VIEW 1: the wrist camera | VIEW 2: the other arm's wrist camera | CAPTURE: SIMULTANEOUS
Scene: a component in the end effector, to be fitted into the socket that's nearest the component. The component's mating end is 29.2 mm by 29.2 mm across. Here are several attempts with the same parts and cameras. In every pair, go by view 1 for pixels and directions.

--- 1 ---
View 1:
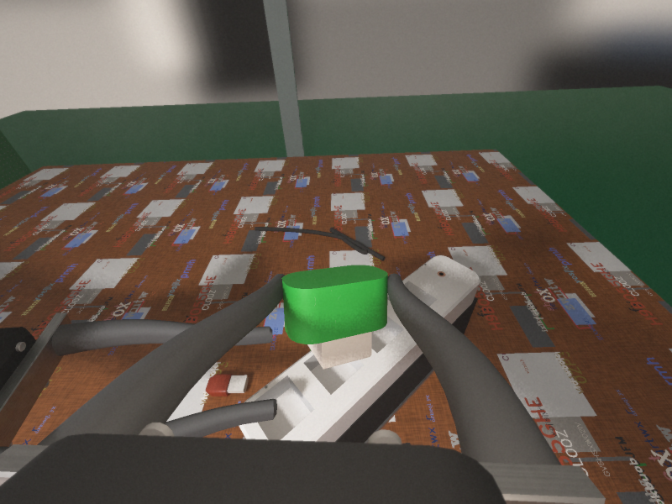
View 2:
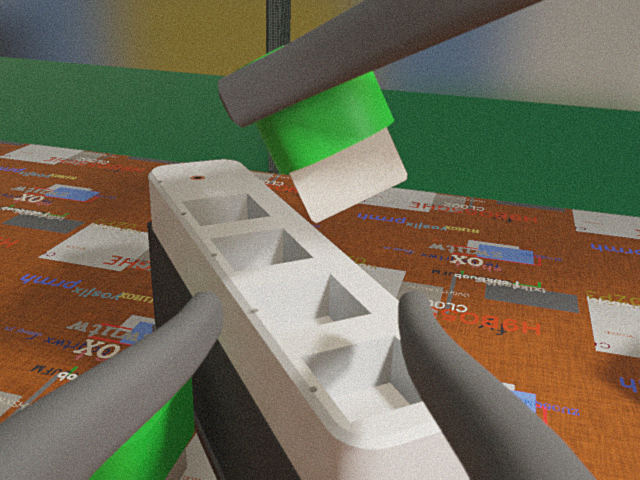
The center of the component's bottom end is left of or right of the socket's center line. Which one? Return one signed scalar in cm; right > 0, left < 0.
0.32

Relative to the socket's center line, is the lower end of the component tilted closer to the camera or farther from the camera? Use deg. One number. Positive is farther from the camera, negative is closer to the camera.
-28

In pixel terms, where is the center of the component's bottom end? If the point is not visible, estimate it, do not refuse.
[337, 350]

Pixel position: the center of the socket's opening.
[333, 363]

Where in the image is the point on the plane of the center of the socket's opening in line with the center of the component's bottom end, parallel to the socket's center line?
[339, 380]

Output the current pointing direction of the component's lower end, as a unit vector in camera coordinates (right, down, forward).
[0.02, 0.98, 0.20]

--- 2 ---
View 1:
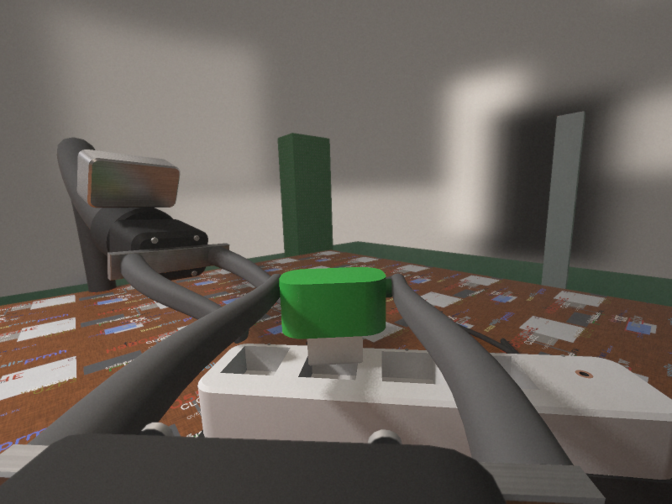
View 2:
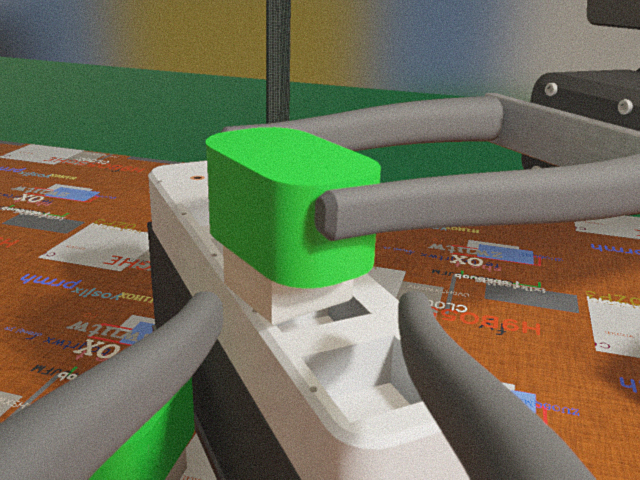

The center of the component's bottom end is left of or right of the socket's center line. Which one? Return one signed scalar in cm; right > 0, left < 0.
0.24

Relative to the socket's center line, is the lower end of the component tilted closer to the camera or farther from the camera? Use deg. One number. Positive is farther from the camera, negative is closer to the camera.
0

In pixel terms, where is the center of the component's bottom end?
[335, 351]

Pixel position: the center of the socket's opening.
[331, 362]

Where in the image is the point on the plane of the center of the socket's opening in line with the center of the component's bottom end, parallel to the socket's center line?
[335, 356]

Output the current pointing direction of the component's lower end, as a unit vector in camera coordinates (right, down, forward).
[0.03, 0.99, 0.17]
